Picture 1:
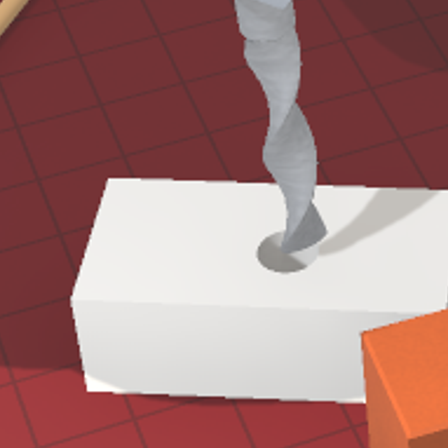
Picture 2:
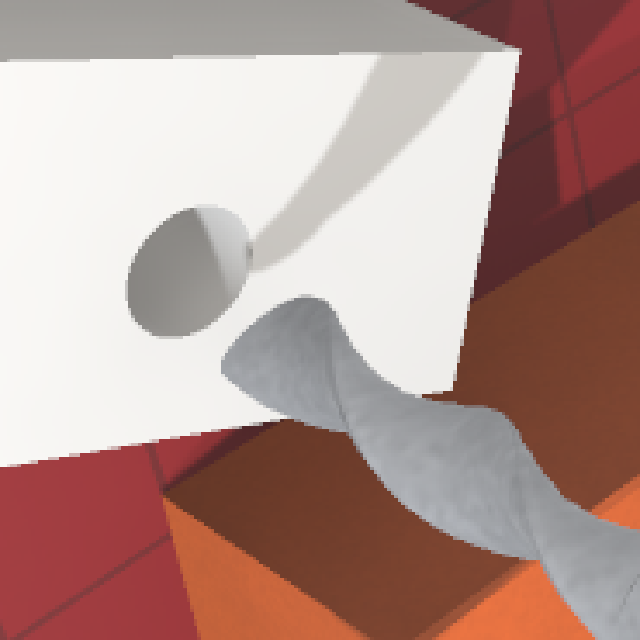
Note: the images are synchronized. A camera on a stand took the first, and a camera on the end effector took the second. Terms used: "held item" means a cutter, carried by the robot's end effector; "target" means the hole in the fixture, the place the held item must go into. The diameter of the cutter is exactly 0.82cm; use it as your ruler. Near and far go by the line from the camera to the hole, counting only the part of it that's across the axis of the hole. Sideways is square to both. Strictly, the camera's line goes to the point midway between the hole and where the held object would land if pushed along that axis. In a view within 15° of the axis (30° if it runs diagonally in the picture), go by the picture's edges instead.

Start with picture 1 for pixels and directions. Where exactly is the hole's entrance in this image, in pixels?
[288, 251]
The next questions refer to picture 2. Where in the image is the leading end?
[269, 335]
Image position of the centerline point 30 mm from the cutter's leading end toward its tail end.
[532, 512]
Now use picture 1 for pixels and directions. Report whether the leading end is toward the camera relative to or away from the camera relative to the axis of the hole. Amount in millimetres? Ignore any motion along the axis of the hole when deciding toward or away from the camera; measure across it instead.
Toward, 3.8 mm
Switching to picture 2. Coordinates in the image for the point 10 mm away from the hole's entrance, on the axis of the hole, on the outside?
[274, 320]
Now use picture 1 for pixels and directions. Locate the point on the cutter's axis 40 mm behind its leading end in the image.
[270, 42]
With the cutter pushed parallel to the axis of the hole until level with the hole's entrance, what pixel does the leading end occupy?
[306, 266]
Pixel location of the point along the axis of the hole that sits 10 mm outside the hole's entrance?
[283, 204]
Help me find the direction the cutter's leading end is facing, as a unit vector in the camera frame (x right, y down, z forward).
[0.06, 0.77, 0.63]
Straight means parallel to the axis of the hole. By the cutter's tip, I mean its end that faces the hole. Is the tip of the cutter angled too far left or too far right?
Too far right
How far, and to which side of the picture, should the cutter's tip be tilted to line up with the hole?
2.7° to the left
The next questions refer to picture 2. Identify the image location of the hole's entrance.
[190, 271]
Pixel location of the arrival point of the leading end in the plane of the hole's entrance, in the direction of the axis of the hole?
[224, 309]
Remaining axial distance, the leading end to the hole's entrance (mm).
5.5 mm
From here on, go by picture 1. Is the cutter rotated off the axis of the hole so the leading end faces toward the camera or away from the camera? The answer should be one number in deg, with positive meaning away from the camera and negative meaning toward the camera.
0.5
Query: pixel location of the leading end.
[303, 240]
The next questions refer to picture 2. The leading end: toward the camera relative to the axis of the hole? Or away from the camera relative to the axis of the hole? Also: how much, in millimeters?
Away, 4.5 mm
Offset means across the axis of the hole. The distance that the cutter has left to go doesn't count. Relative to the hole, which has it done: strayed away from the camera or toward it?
away
